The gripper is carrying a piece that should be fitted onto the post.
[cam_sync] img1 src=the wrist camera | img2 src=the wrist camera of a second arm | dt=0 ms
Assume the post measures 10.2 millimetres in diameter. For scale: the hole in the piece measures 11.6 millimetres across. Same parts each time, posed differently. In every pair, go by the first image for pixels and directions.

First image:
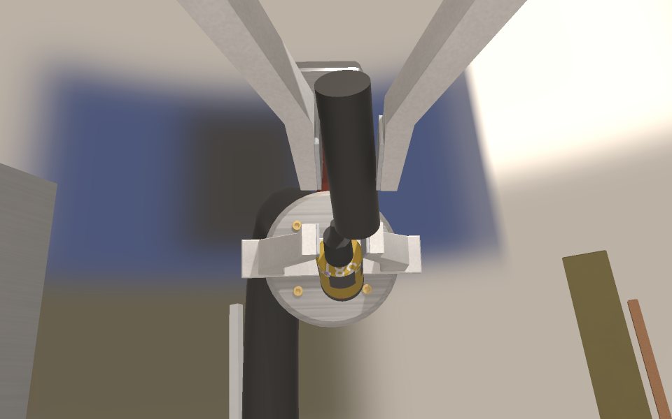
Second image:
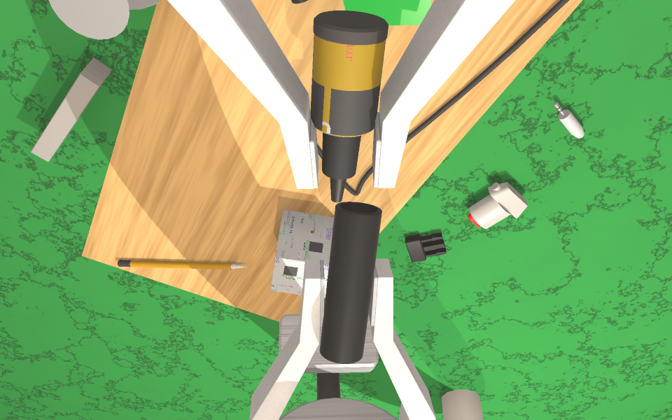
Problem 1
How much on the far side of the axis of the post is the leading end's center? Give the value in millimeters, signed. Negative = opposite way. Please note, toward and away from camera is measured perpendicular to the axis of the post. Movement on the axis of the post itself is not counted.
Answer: -3.6
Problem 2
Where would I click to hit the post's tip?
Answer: [335, 223]
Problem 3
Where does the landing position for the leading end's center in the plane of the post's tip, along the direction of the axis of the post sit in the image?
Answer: [357, 231]
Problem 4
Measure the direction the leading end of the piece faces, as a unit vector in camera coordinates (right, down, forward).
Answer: [0.10, 0.75, 0.65]

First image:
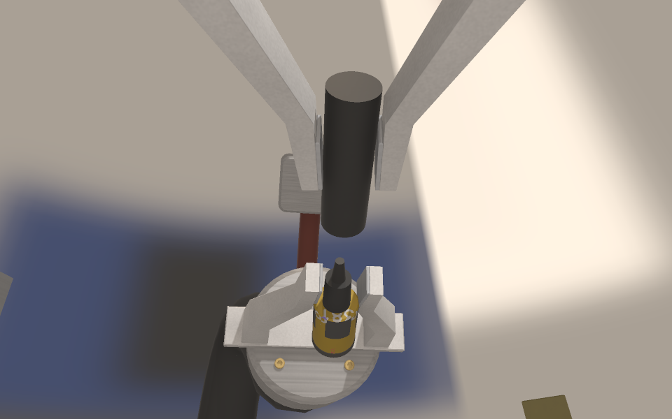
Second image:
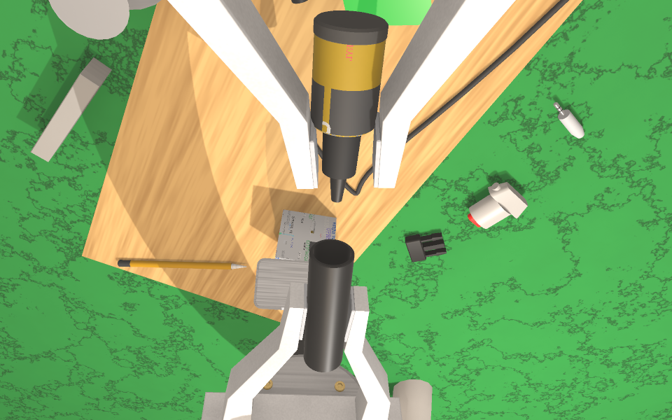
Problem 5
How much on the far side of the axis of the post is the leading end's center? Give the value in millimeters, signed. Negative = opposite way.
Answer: -0.3
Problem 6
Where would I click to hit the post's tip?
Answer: [339, 260]
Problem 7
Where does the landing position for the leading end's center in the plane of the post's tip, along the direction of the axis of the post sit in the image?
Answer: [339, 261]
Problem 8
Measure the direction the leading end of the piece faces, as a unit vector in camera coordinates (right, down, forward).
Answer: [-0.05, 0.71, 0.70]

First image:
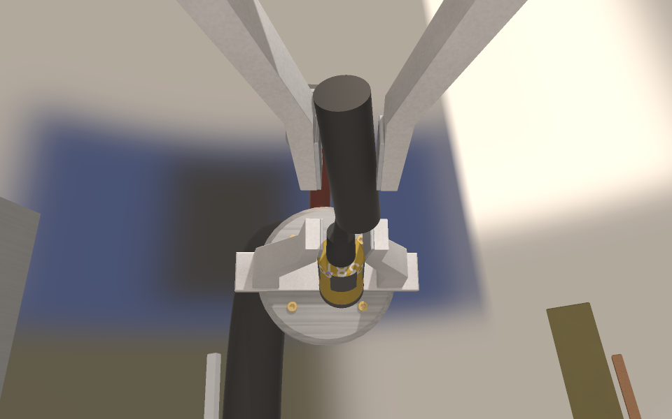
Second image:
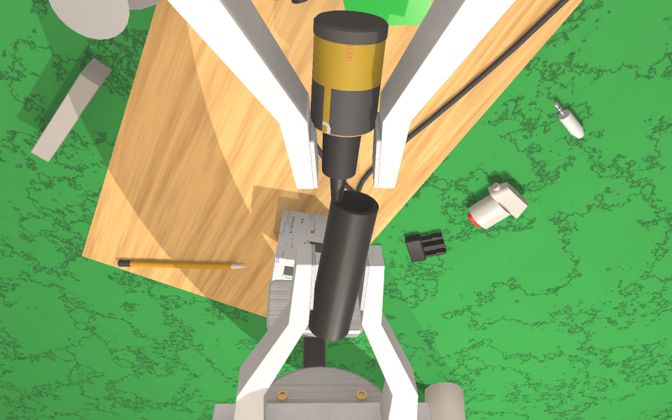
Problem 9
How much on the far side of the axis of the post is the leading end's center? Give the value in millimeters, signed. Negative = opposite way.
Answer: -0.7
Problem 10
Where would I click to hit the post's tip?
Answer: [340, 216]
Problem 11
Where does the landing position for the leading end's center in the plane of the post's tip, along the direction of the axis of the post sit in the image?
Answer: [358, 218]
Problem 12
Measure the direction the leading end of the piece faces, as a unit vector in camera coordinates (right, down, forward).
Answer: [0.11, 0.64, 0.76]
